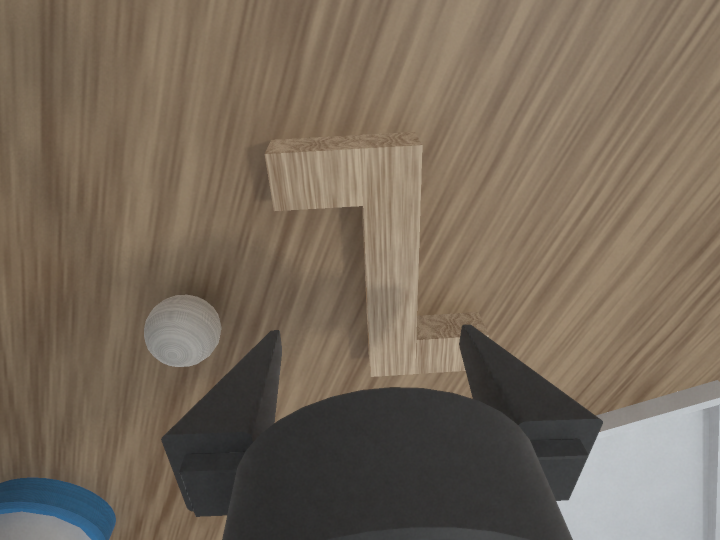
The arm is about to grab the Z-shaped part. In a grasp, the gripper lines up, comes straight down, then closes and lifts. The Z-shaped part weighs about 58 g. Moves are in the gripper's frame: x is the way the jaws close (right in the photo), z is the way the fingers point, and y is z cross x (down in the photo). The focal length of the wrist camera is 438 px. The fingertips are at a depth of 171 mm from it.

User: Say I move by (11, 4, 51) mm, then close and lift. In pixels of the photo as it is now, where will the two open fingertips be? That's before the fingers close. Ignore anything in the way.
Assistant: (315, 275) and (456, 271)

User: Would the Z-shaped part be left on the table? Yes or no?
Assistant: No

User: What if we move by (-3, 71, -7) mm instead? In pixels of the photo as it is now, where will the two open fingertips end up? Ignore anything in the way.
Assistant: (288, 468) and (439, 461)

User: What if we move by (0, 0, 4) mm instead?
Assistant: (282, 333) and (457, 327)
